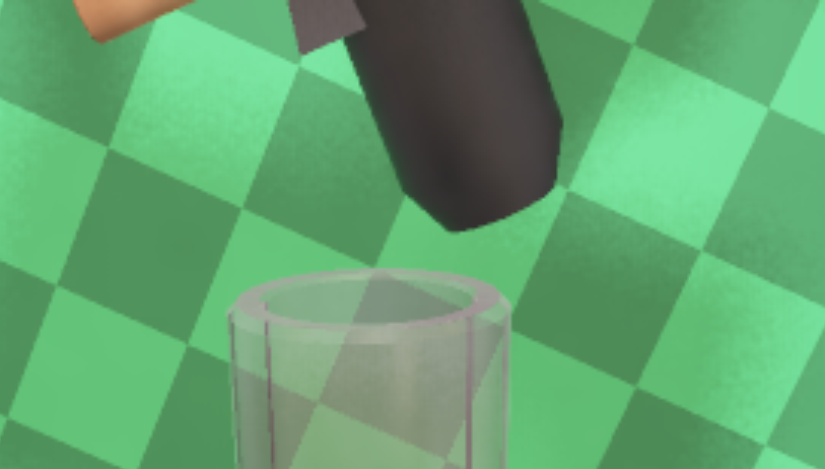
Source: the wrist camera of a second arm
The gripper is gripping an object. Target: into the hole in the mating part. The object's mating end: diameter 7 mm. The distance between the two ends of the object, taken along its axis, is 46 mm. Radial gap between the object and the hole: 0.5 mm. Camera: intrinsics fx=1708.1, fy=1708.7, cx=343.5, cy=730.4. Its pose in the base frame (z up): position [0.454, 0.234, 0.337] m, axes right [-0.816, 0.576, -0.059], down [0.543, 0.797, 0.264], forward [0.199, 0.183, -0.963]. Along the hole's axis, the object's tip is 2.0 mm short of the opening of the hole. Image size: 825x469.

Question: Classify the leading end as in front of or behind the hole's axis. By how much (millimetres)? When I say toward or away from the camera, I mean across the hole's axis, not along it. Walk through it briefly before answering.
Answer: Leading end at (500, 206), hole at (368, 297)
Gap along the axis ≈ 2.0 mm
Pushed straight in, it lands at (499, 256)
Its miss has a component of 38.9 px away from the viewer
Scale that way ≈ 5.57 px/mm
Offset = 38.9 / 5.57 = 7.0 mm
Final answer: 7.0 mm behind
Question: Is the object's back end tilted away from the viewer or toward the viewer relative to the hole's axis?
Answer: Toward
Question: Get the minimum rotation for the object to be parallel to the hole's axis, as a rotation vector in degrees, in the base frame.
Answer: [-1, -5, -21]
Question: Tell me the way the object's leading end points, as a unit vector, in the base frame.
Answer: [0.21, 0.95, -0.22]
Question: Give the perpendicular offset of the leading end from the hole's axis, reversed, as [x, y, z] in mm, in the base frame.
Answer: [5.1, -1.7, 6.9]
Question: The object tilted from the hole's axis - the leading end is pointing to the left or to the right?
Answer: Right
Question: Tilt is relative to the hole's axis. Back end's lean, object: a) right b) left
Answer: b
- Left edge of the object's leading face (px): (445, 228)
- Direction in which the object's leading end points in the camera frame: [0.39, 0.81, 0.43]
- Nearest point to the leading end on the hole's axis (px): (367, 243)
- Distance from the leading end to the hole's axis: 8.7 mm
